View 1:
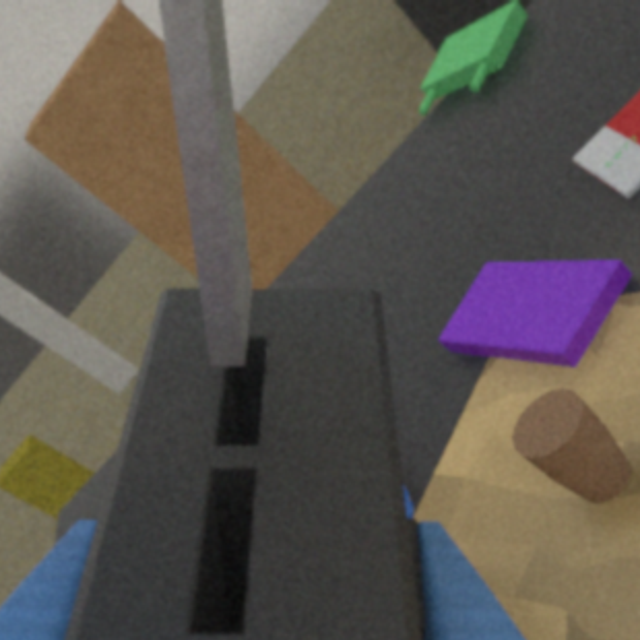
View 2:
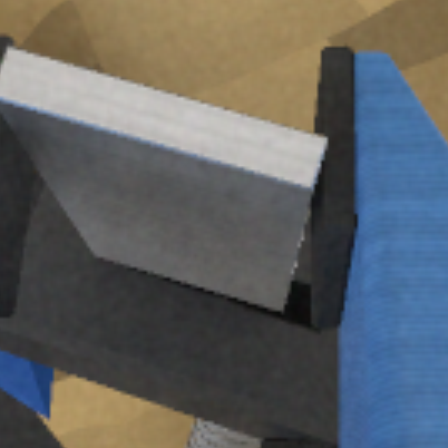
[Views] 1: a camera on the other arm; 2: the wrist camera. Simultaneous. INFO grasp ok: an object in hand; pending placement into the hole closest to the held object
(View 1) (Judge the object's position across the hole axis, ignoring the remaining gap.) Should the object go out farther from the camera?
No
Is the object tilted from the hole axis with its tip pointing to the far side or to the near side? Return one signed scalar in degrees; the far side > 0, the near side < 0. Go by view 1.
-6
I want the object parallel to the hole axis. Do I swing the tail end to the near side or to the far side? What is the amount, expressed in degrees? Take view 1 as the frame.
Near side, 6 degrees
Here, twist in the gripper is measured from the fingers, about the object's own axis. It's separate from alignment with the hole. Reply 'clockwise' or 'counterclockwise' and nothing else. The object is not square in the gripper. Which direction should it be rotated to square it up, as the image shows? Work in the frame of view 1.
counterclockwise
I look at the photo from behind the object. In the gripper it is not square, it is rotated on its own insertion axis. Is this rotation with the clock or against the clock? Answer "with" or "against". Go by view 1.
with
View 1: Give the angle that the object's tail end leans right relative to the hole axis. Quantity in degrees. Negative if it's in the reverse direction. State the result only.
-3
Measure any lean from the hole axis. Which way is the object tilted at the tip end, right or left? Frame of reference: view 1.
Right
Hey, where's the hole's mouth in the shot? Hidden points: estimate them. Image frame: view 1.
(243, 385)
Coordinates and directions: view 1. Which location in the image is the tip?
(233, 325)
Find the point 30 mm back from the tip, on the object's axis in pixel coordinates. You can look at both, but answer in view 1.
(200, 52)
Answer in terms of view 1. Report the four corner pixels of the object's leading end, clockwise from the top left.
(223, 290), (252, 288), (244, 366), (211, 368)
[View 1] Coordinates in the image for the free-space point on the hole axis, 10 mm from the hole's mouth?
(238, 313)
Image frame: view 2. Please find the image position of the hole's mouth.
(231, 279)
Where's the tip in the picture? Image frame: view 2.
(193, 268)
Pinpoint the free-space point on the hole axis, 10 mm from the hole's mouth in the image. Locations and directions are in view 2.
(240, 265)
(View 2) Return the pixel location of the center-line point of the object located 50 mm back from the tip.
(172, 179)
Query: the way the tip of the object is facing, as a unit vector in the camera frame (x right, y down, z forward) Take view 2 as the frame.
[0.00, 0.31, 0.95]
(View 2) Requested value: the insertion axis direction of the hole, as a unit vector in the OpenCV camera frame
[-0.11, 0.33, 0.94]
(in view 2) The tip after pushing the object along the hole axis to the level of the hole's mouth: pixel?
(189, 275)
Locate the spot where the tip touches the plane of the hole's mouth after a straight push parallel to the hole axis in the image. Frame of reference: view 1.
(236, 364)
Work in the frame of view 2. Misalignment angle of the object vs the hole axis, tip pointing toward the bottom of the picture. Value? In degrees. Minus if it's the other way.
-1
